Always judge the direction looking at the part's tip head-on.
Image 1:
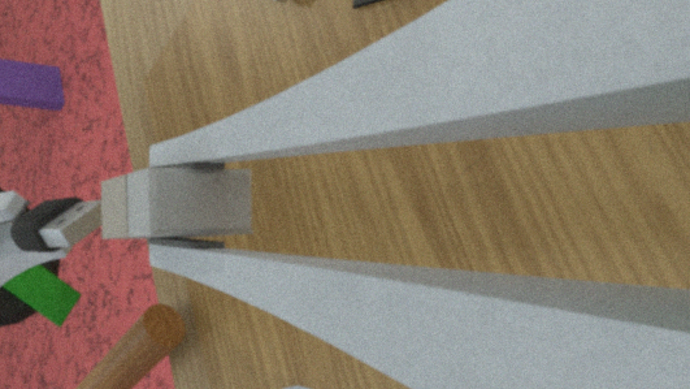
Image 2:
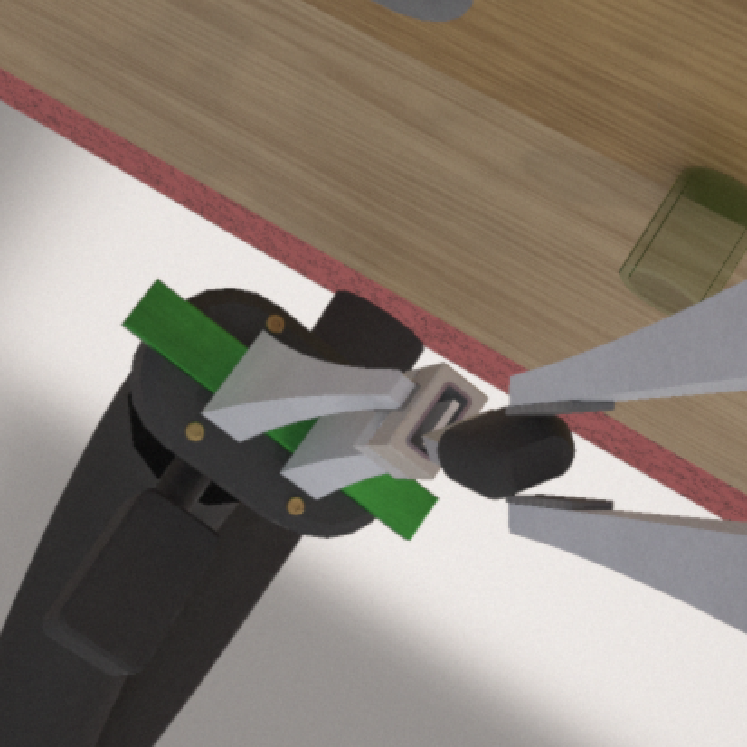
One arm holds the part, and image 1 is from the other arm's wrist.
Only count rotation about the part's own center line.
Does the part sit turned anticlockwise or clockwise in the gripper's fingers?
Clockwise
